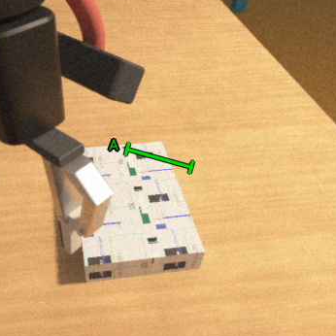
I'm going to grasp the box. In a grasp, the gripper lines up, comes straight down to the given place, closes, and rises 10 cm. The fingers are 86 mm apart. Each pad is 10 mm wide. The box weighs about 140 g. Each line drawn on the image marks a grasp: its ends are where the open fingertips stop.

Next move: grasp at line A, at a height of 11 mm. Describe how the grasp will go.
It slips out as the fingers close.
